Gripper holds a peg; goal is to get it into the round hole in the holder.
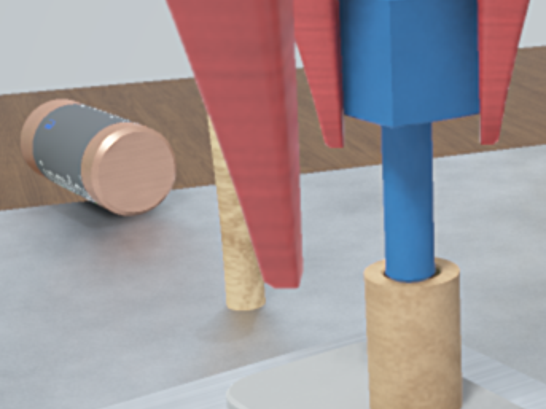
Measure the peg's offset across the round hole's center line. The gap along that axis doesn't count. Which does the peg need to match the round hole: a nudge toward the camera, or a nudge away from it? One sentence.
It needs a nudge away from the camera.
